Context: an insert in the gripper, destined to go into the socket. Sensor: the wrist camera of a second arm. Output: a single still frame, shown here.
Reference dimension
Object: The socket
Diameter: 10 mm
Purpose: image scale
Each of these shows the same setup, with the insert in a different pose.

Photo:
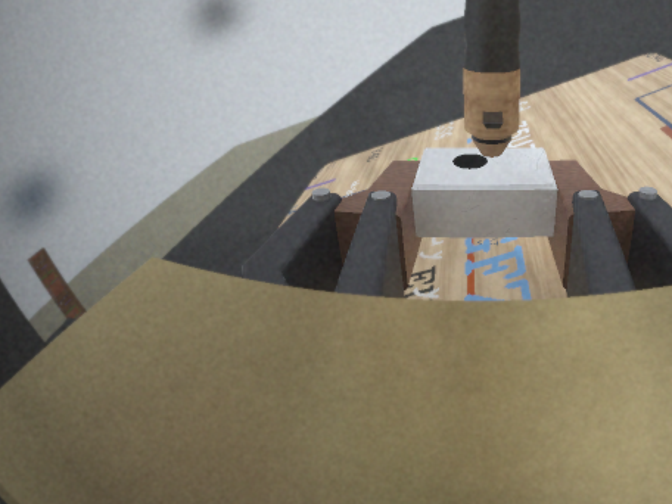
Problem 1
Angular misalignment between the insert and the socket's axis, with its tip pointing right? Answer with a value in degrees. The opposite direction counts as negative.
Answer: 0
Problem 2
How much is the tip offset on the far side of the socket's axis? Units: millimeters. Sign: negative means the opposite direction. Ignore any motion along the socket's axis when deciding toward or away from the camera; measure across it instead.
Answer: -19
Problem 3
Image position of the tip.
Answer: (491, 152)
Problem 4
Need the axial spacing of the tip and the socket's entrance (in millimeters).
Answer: 11 mm

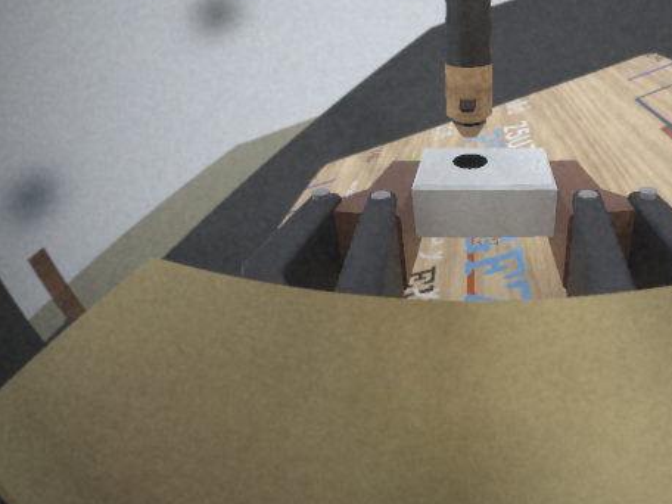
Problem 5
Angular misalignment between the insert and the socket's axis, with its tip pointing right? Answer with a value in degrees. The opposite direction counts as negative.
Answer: 0
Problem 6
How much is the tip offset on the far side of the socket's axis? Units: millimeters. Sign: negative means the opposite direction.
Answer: 0
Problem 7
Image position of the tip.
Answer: (469, 134)
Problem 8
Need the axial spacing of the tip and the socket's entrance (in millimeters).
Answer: 8 mm

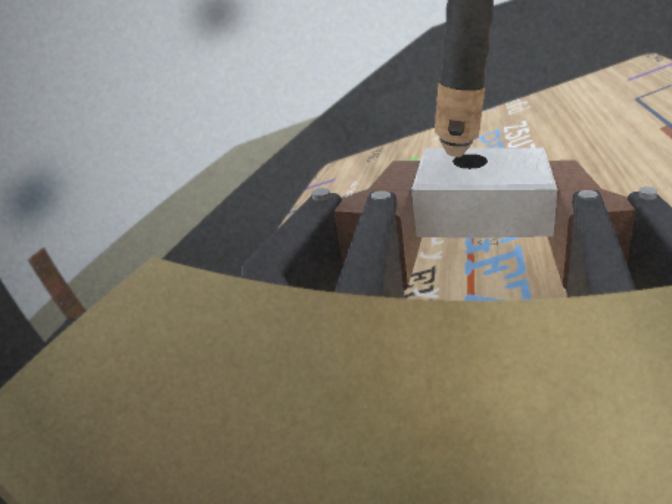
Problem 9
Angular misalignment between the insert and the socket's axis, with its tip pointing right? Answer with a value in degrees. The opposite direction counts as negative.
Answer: -7
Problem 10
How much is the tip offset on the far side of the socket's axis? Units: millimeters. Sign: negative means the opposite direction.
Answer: 0
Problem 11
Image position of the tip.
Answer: (454, 153)
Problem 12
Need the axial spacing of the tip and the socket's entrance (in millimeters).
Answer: 3 mm

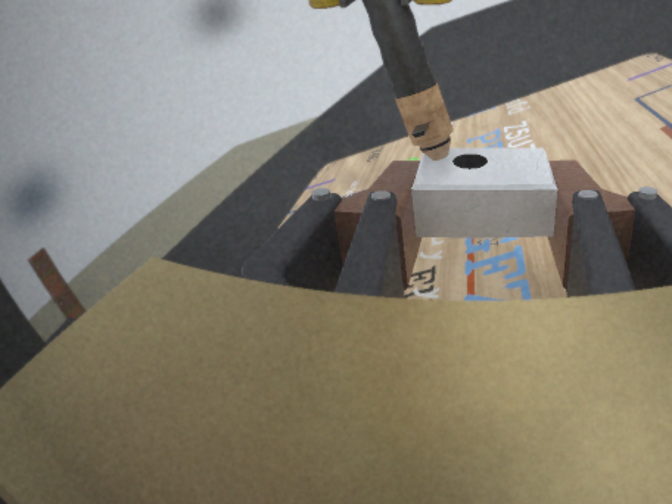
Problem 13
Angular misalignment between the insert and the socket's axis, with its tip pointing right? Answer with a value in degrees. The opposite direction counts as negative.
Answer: 17
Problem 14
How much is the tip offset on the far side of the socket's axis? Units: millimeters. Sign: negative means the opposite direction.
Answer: 1
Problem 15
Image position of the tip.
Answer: (440, 156)
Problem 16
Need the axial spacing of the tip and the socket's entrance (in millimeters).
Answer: 1 mm

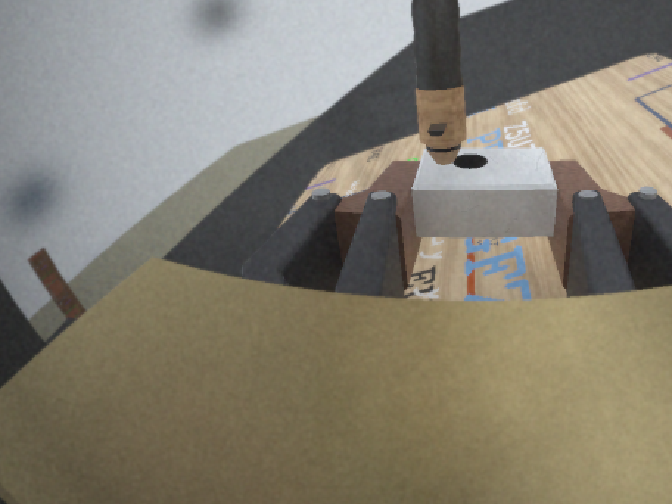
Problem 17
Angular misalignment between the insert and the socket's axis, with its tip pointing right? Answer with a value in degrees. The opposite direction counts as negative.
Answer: 2
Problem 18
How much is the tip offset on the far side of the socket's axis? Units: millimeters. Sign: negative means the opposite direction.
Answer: -6
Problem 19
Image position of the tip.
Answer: (444, 161)
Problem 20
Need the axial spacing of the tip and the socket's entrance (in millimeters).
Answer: 3 mm

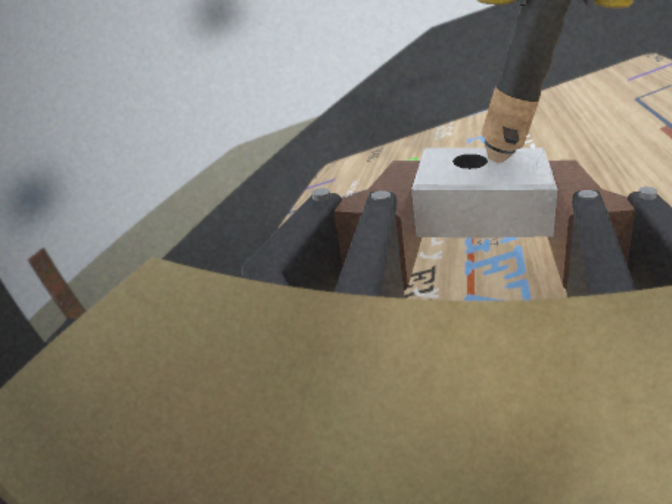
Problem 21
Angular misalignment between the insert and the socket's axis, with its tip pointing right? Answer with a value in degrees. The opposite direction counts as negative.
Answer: -16
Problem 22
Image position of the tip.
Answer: (496, 158)
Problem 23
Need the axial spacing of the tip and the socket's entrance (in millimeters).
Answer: 1 mm

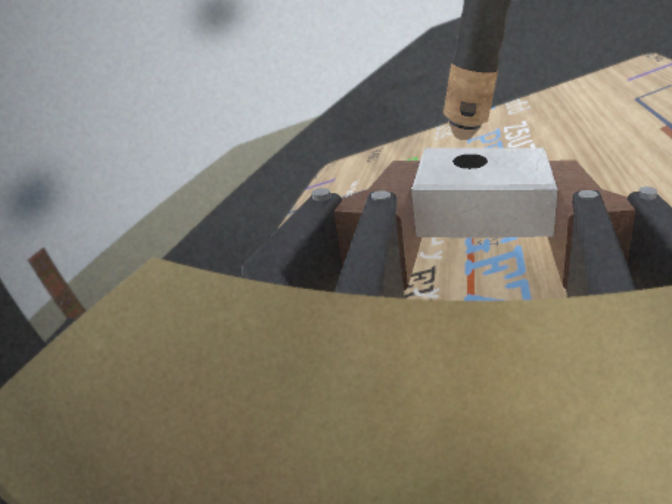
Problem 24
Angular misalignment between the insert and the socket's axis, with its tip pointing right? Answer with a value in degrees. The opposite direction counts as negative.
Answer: -10
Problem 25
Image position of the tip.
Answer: (462, 136)
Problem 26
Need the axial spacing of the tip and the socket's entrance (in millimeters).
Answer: 8 mm

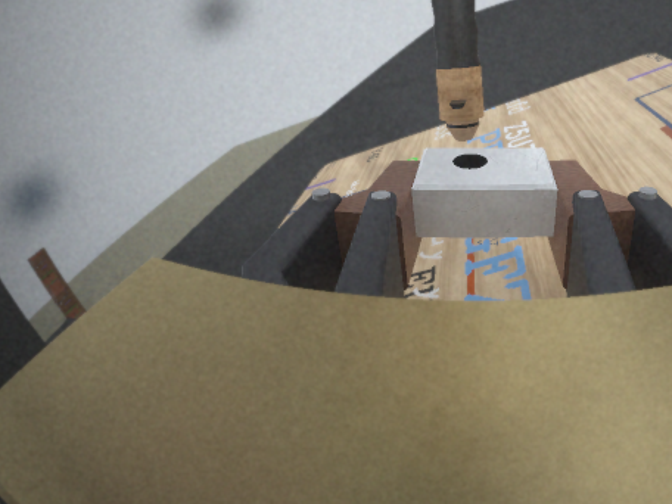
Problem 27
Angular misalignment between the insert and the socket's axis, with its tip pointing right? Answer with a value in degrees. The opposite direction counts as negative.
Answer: 4
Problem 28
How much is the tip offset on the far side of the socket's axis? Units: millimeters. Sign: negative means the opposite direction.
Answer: 2
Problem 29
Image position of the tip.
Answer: (464, 139)
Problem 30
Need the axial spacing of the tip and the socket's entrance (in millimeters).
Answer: 6 mm
